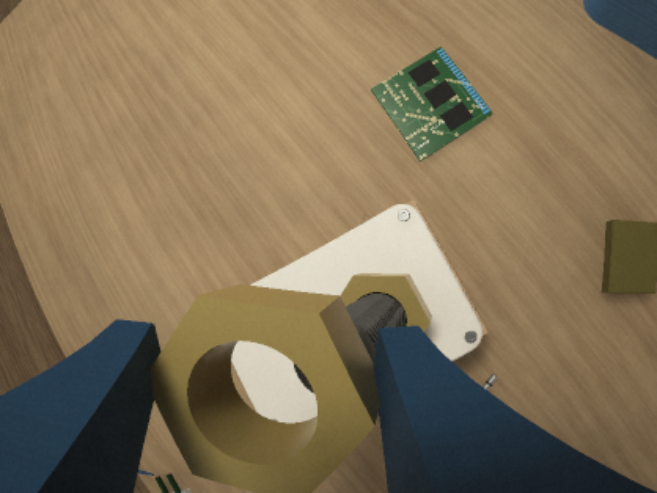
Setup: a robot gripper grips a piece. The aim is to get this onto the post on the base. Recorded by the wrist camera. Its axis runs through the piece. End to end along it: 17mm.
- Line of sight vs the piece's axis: 25.2 degrees
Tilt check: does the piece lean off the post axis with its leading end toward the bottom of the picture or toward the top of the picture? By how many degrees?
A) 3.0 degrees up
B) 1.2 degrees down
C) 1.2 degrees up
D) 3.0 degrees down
A
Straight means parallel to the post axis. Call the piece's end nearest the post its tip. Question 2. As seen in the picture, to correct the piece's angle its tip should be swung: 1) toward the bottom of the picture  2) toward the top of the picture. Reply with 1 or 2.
1
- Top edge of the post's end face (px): x=333, y=322
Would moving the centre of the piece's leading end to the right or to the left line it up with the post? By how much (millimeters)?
Right, 4.5 mm
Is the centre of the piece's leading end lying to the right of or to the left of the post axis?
Left
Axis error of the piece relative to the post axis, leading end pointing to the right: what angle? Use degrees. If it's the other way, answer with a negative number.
-3.9
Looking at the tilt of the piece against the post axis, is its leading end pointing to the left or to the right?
Left
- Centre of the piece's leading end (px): x=283, y=373
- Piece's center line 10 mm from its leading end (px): x=264, y=391
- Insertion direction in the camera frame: [0.32, 0.24, 0.92]
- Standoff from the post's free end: 19.0 mm
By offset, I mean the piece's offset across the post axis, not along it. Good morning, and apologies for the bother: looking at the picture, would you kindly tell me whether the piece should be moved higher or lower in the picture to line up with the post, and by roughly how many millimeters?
Lower, by 1.8 mm
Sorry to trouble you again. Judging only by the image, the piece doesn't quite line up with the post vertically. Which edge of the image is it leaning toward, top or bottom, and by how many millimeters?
Top, 1.8 mm
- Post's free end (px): x=333, y=361
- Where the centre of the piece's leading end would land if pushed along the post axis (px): x=314, y=352
